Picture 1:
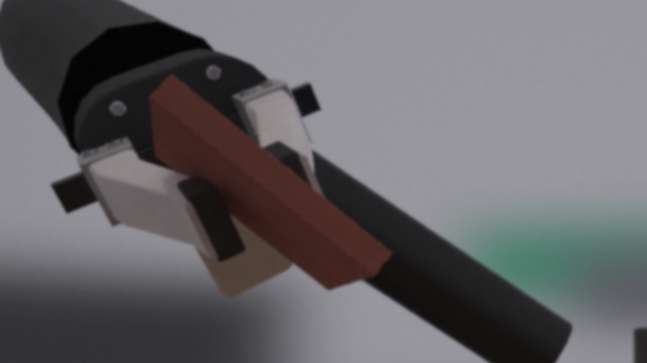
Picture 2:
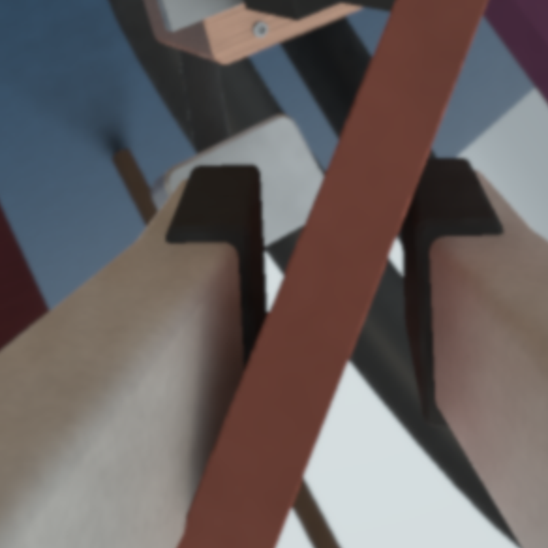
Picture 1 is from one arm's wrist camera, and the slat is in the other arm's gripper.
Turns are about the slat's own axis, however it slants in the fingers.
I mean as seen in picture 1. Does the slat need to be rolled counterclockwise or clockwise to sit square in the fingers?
clockwise

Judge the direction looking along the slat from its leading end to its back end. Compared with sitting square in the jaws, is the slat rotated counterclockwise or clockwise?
counterclockwise
